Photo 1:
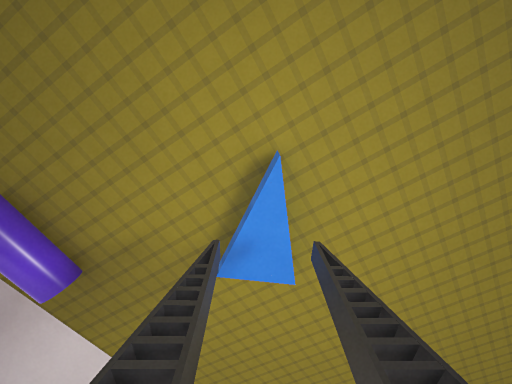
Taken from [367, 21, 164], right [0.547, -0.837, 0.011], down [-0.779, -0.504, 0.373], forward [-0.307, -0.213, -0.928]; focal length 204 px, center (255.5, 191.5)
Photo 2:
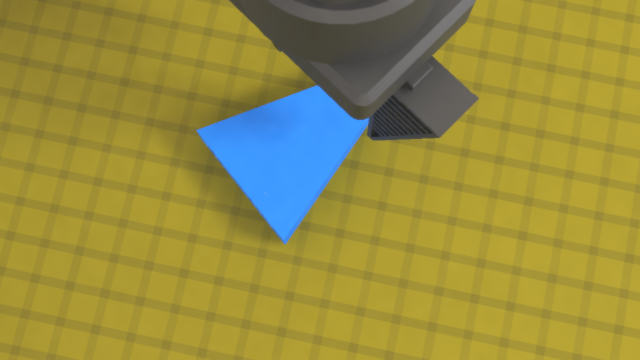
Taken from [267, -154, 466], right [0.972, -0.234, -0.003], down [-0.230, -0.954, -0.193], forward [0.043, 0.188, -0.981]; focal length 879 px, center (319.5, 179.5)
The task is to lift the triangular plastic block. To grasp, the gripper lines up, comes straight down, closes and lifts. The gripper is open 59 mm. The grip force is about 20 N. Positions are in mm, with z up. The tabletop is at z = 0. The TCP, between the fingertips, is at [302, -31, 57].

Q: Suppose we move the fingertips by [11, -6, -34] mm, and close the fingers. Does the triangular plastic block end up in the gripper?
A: No.

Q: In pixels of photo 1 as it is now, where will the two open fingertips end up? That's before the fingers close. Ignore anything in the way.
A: [240, 215] and [315, 216]

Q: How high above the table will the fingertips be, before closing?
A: 23 mm

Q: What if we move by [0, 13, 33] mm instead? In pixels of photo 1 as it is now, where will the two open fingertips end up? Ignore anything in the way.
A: [185, 280] and [308, 281]

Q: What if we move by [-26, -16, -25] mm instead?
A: [226, 260] and [299, 261]
